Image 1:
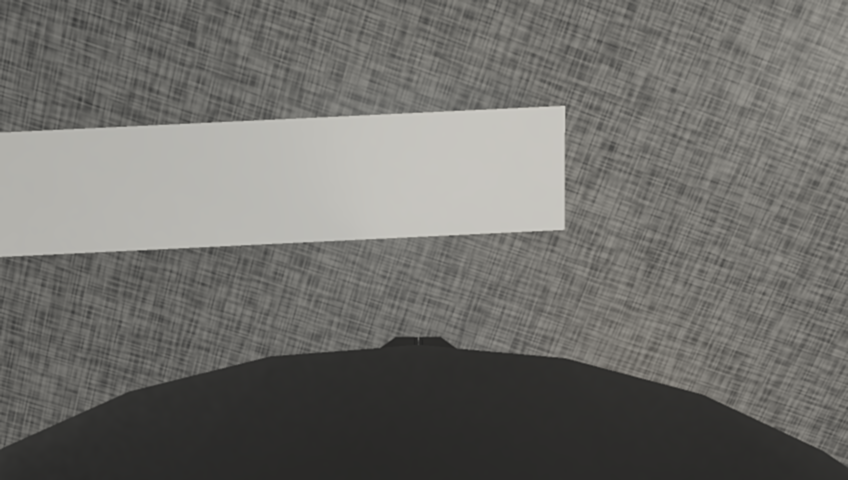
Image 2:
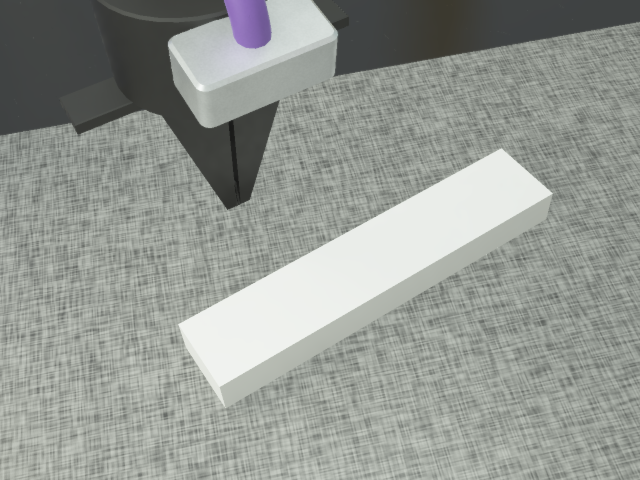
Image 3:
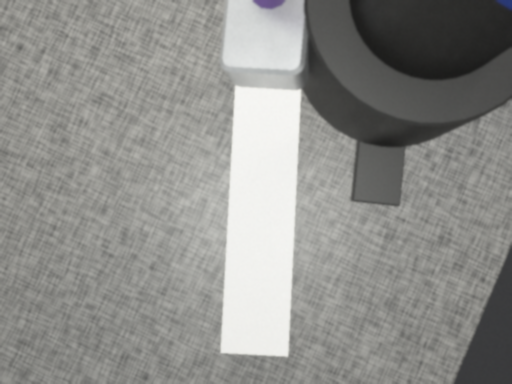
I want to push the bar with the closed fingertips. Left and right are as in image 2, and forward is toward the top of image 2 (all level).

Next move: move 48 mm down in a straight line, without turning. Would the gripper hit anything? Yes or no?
No
